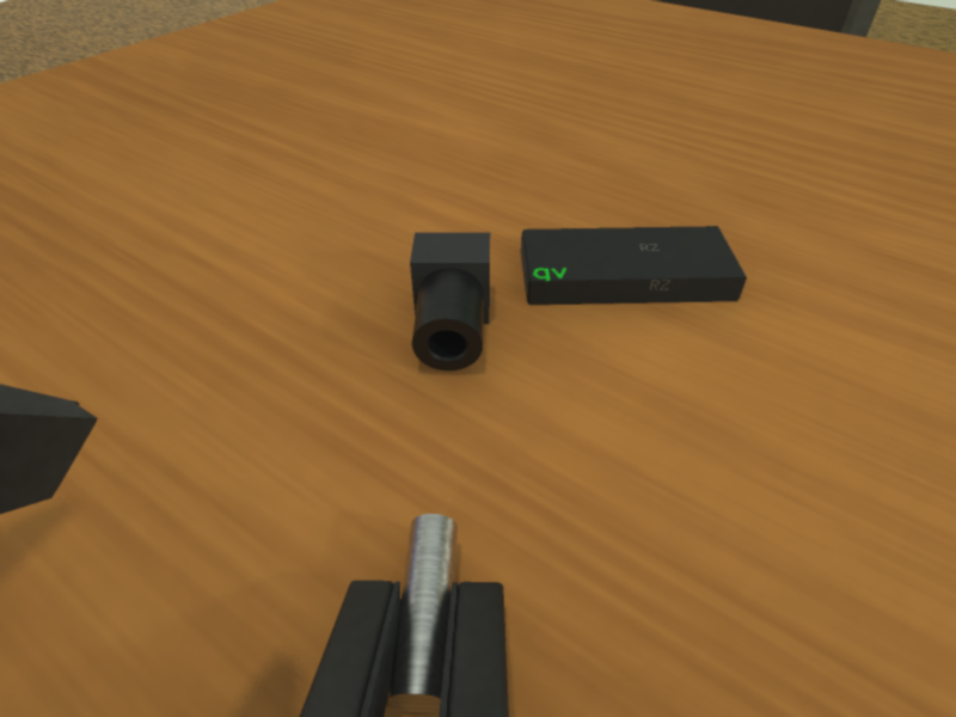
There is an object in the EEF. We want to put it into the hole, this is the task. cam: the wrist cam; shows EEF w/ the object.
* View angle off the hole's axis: 43°
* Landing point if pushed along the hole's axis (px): (447, 354)
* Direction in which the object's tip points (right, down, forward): [0.04, -0.70, 0.71]
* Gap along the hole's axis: 55 mm

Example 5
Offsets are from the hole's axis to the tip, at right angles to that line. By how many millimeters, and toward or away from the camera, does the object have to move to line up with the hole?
3 mm toward the camera.

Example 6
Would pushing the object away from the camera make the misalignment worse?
Yes
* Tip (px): (434, 526)
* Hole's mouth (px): (447, 345)
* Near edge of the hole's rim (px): (448, 331)
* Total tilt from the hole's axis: 1°
